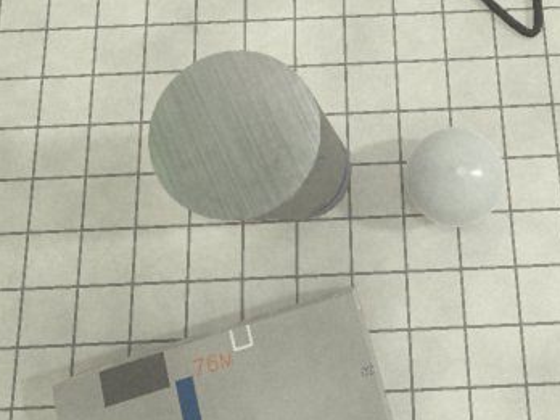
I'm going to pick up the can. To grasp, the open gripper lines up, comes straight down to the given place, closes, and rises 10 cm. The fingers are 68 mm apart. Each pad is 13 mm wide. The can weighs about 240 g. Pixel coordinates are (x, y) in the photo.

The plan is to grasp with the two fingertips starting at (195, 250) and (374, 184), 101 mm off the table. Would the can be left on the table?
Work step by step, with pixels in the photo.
Way in: clear.
The fingers overlap it by 33 mm from their tips.
They meet a corner or a slope.
That's too steep for friction to hold.
Answer: Yes.
